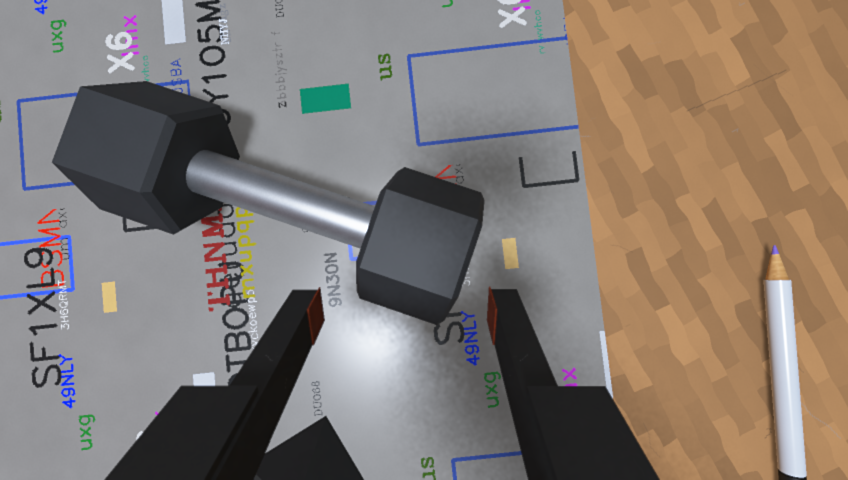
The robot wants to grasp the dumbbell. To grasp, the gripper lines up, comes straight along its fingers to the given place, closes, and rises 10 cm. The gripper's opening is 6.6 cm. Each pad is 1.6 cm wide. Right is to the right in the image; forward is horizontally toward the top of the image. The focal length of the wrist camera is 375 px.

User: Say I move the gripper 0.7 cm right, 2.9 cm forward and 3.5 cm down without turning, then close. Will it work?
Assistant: No.

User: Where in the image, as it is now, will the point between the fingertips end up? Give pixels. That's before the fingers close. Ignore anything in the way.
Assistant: (423, 235)

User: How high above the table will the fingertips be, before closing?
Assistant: 4.6 cm
